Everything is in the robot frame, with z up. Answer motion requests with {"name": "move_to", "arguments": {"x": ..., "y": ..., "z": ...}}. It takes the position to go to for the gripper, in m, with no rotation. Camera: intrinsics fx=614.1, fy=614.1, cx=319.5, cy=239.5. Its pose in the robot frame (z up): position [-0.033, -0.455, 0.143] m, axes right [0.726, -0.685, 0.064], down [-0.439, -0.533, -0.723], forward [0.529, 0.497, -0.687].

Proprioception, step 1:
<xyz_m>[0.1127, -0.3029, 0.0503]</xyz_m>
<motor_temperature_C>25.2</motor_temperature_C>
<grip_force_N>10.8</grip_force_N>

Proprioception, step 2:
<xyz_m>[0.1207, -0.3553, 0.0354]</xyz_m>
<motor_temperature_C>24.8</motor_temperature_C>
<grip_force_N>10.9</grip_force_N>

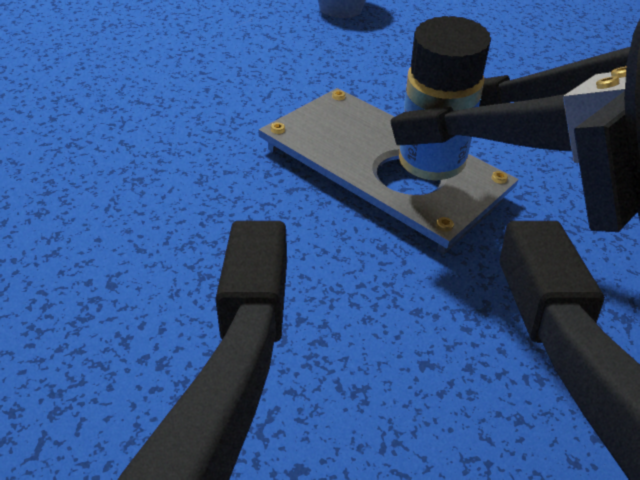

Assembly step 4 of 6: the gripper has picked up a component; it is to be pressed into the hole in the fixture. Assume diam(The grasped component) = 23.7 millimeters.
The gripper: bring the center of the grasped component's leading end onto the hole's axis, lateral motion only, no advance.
{"name": "move_to", "arguments": {"x": 0.1250, "y": -0.3439, "z": 0.0354}}

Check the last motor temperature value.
24.8 C
